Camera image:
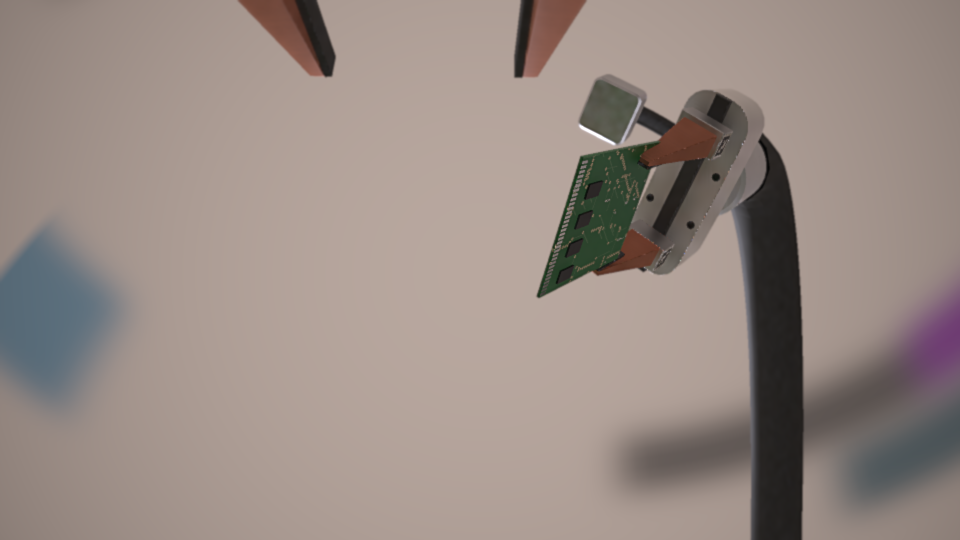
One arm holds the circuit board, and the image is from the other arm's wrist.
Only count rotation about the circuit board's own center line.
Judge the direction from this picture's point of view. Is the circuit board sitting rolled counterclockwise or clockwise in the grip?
counterclockwise
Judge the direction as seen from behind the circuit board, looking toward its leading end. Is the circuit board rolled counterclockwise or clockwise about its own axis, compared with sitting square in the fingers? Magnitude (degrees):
clockwise, 5°
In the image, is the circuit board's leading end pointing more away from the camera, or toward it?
toward
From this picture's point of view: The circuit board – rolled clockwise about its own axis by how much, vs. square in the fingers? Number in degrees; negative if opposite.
-5
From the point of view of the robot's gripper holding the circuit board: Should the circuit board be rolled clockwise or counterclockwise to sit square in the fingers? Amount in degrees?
counterclockwise, 5°
